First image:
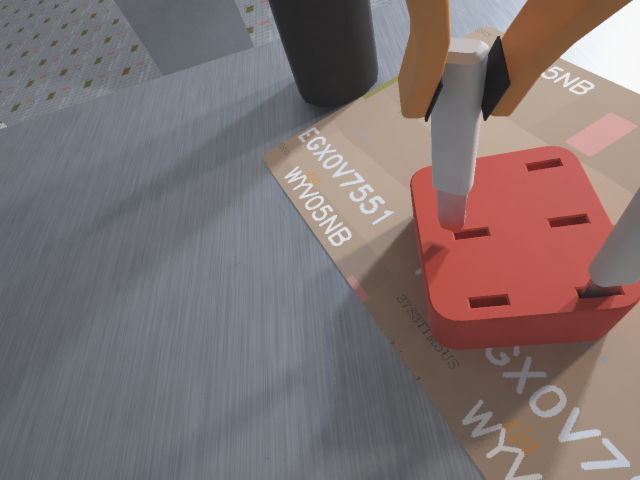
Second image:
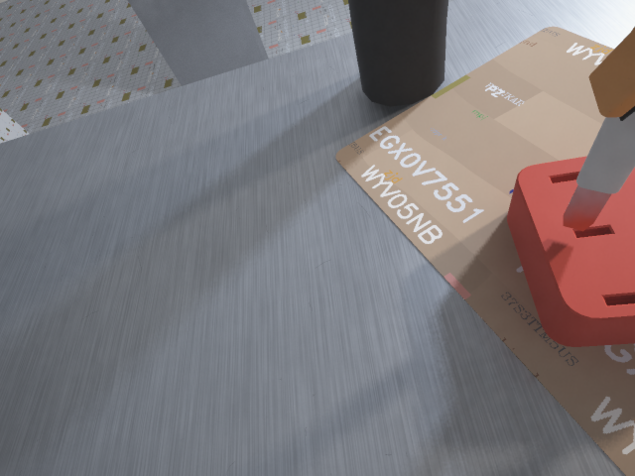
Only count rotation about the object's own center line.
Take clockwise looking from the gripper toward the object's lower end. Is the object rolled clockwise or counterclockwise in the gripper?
clockwise
